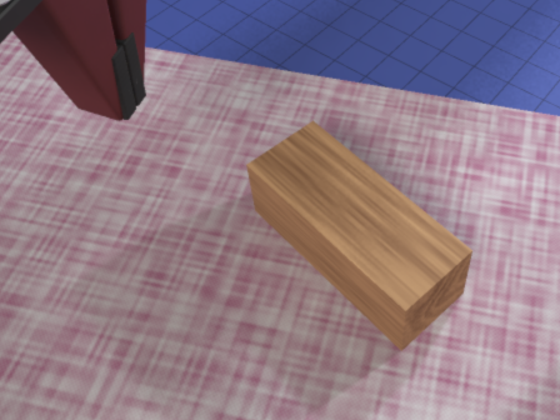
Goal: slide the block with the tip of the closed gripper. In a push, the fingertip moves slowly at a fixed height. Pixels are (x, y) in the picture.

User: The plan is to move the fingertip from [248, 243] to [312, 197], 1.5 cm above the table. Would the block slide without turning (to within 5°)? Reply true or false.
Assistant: false
